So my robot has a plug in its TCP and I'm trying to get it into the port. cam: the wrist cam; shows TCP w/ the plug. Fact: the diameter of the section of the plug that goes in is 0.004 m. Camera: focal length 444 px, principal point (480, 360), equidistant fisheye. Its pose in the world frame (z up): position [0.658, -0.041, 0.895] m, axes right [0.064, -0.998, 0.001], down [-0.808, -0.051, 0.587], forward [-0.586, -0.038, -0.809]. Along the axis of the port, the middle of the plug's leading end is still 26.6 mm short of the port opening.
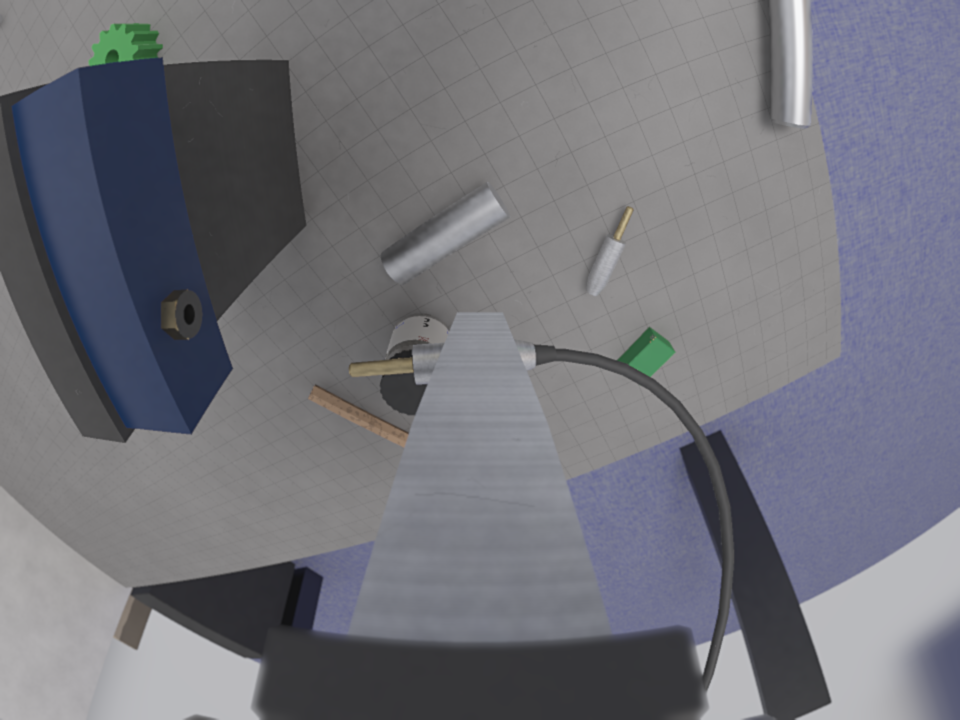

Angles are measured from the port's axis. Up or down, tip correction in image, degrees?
Up 5°
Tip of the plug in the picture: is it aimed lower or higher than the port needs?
lower
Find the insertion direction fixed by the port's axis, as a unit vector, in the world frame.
[-0.05, 1.00, 0.00]
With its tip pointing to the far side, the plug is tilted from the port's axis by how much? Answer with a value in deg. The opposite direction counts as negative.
-3
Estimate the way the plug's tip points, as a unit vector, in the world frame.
[-0.09, 0.99, 0.10]
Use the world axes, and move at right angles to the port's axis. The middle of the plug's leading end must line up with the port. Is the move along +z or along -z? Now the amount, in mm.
22.8 mm +z
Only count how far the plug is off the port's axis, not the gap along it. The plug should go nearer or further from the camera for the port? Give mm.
Nearer, 36.6 mm.
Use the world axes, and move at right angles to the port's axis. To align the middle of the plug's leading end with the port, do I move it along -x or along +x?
+x
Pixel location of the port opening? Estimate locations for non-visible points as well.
(189, 314)
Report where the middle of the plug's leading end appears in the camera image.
(349, 370)
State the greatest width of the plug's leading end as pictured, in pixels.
10
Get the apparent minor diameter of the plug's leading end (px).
2
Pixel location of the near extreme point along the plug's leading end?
(348, 370)
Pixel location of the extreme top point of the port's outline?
(189, 303)
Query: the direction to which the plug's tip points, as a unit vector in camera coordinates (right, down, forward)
[-0.99, 0.08, -0.06]
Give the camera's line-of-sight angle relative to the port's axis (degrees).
53
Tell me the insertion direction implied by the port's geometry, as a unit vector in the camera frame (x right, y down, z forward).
[-1.00, -0.01, -0.01]
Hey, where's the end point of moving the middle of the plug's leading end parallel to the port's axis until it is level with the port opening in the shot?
(263, 368)
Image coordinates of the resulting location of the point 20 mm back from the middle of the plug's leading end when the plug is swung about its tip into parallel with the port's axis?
(422, 370)
